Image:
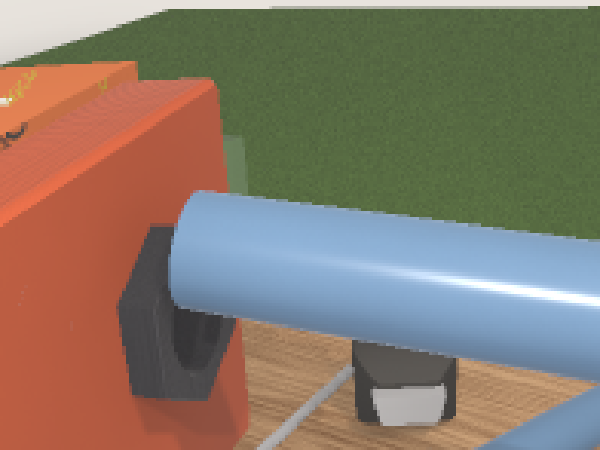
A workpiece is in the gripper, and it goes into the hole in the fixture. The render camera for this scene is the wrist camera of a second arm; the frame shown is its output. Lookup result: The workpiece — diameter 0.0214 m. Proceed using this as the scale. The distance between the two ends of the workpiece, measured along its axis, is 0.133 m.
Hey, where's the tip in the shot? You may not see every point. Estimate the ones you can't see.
(192, 250)

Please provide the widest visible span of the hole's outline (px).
115

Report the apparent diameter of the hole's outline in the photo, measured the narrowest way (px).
49

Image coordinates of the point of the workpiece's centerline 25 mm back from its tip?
(329, 271)

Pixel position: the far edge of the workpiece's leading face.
(210, 252)

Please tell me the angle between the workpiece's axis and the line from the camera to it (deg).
71

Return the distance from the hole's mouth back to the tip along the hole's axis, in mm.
3

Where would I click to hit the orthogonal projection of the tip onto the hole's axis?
(211, 318)

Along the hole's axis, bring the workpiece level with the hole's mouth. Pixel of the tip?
(179, 249)

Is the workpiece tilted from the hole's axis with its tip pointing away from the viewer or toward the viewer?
Toward

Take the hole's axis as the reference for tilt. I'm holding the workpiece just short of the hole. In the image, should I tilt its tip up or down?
Down

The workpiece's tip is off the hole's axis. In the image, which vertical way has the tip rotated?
Up

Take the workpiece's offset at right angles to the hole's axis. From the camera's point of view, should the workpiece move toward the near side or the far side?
Toward the far side.

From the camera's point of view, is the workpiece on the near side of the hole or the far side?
The near side.
